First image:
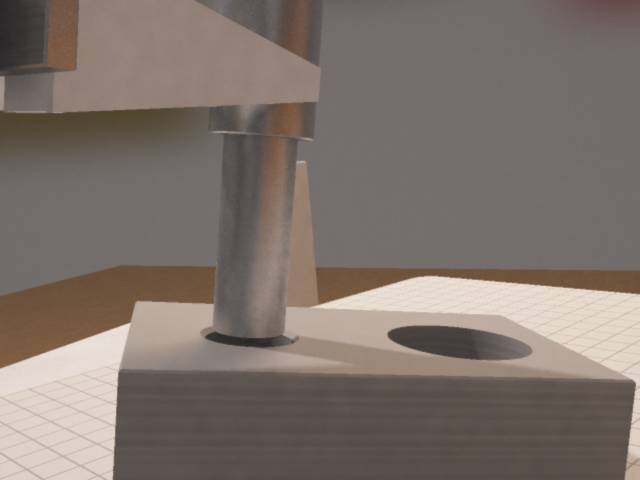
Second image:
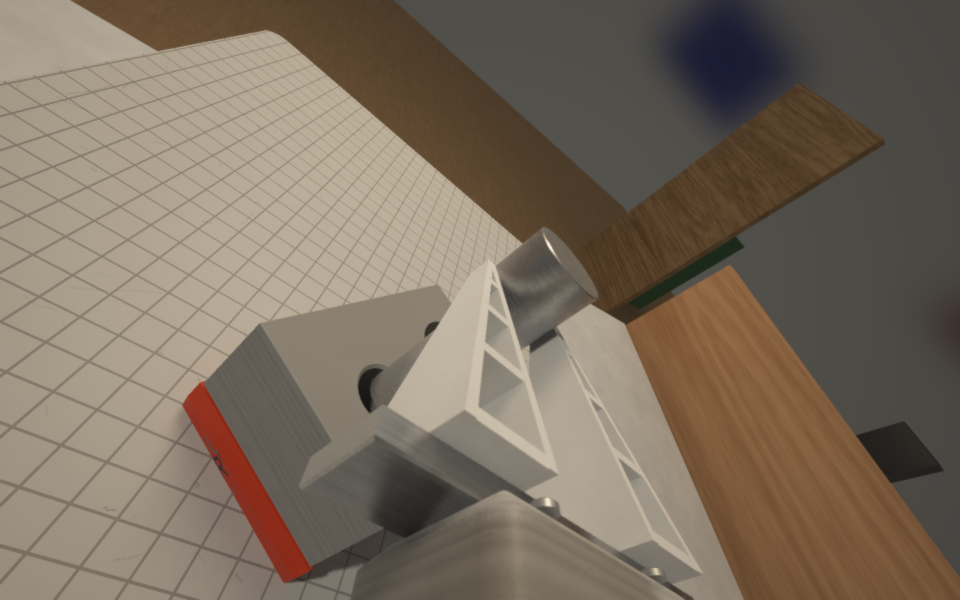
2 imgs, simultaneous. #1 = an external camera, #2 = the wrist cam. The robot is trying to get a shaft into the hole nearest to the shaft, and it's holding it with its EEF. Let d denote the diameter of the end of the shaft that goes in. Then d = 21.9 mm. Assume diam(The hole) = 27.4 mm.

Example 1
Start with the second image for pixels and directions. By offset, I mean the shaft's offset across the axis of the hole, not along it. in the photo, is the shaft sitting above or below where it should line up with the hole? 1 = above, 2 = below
2
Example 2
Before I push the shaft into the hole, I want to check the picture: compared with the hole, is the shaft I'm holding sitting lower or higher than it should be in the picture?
lower
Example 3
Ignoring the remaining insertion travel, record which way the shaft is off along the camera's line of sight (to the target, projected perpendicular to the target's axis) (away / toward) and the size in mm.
Toward, 0.9 mm
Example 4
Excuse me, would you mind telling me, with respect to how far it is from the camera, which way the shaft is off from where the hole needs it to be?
Too near the camera
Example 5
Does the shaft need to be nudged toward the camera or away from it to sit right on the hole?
Away from it
